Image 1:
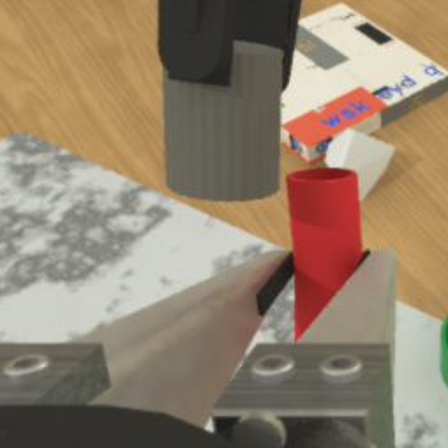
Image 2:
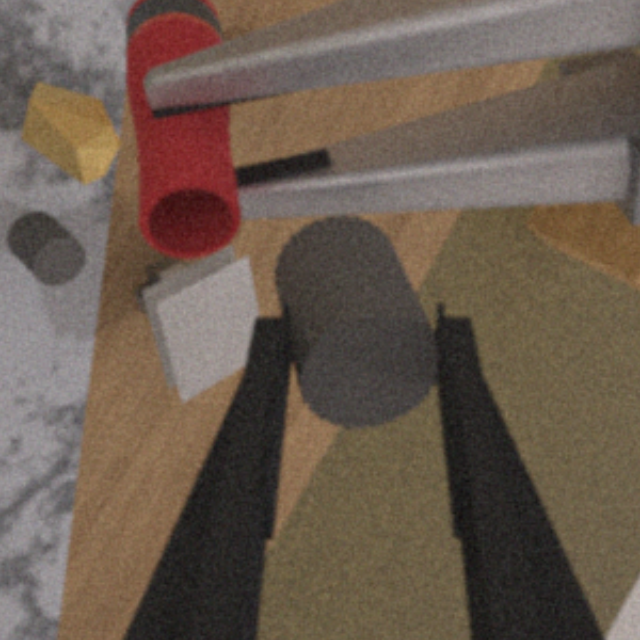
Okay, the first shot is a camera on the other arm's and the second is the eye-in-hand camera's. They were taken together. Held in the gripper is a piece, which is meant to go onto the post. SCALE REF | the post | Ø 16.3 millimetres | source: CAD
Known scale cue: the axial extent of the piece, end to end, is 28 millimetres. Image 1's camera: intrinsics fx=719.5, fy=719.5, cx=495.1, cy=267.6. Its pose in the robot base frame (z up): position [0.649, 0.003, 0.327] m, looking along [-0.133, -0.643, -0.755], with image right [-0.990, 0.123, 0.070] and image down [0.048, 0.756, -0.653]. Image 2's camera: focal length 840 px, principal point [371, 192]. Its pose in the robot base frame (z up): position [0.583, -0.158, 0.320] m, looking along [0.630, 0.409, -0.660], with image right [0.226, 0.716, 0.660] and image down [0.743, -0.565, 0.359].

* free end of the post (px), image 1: [321, 174]
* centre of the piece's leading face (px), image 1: [224, 185]
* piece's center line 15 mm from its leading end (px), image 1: [223, 111]
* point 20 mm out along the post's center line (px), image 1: [314, 86]
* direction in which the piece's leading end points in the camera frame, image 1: [-0.13, 0.92, 0.36]
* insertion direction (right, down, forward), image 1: [0.00, 0.94, 0.34]
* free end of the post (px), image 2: [191, 221]
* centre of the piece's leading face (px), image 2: [335, 268]
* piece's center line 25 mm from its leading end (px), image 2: [368, 361]
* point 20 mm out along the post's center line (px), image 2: [198, 308]
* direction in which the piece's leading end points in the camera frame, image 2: [-0.23, -0.48, 0.85]
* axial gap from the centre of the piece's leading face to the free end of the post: 2.4 mm
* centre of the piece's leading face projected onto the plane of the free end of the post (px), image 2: [332, 259]
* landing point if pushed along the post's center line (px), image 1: [225, 197]

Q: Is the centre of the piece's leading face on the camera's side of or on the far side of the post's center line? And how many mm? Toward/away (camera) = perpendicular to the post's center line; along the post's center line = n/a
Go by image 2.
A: far side, 14.2 mm

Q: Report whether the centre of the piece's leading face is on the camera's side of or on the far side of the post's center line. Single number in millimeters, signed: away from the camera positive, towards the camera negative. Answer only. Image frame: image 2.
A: 14.2

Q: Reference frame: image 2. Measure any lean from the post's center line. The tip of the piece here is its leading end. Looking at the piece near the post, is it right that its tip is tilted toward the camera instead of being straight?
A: No

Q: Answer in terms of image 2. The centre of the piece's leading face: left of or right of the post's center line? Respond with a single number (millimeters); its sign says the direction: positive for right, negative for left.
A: 22.1

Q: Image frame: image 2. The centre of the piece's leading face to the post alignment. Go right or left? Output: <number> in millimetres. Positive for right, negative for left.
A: -22.1
